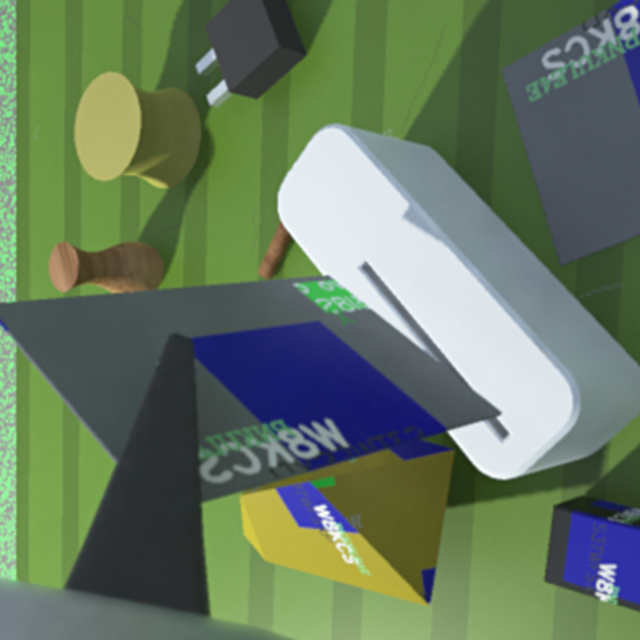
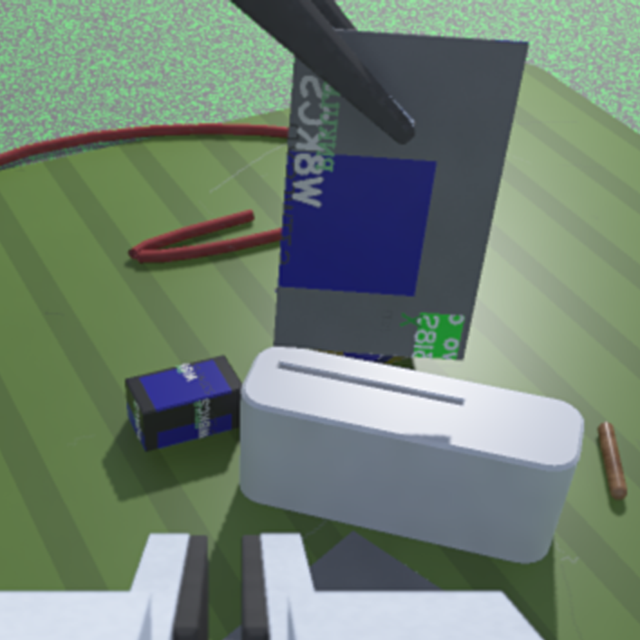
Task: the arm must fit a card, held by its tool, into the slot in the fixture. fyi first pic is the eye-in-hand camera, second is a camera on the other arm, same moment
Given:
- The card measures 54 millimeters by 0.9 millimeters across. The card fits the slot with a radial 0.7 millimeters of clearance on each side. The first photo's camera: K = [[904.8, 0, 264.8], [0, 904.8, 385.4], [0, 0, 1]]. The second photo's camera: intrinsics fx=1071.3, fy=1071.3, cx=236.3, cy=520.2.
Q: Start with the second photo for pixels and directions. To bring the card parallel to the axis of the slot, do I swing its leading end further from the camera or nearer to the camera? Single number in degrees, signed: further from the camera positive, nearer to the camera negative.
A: 6.7

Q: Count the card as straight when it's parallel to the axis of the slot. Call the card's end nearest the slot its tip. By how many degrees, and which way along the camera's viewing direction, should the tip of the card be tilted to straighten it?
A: 6.7° away from the camera

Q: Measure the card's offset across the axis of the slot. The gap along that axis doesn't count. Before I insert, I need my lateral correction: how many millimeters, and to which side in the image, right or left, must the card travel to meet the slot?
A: 2 mm, right

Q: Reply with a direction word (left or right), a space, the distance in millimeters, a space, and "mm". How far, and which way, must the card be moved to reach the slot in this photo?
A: right 2 mm

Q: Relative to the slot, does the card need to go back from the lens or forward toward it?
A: Back from the lens, 3 mm.

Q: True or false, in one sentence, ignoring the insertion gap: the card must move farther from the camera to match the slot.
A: True, it must move farther from the camera.

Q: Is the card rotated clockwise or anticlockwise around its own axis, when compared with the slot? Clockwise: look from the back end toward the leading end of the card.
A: anticlockwise

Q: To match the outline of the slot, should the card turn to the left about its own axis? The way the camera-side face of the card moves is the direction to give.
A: yes

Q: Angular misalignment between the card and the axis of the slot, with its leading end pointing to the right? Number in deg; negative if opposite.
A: -0.7
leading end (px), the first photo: (409, 340)
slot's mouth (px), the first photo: (429, 345)
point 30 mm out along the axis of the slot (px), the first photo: (351, 349)
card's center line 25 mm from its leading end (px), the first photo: (331, 353)
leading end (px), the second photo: (367, 353)
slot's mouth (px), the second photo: (369, 383)
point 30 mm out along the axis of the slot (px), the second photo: (380, 298)
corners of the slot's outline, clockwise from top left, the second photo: (280, 362), (462, 399), (461, 404), (278, 367)
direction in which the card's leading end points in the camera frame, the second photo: [-0.04, 0.76, 0.65]
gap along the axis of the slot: 13 mm
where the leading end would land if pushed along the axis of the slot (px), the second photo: (363, 389)
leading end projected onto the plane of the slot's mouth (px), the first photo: (441, 338)

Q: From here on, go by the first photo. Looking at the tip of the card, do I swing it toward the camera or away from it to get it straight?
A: Away

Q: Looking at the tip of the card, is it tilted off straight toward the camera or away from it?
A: Toward
